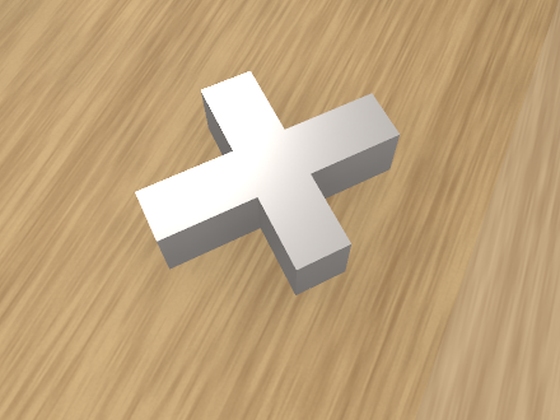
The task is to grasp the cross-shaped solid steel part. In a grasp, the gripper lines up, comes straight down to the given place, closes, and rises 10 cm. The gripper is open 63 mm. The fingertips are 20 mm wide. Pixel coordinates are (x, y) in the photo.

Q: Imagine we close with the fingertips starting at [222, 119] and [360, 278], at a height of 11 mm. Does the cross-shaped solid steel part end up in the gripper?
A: No
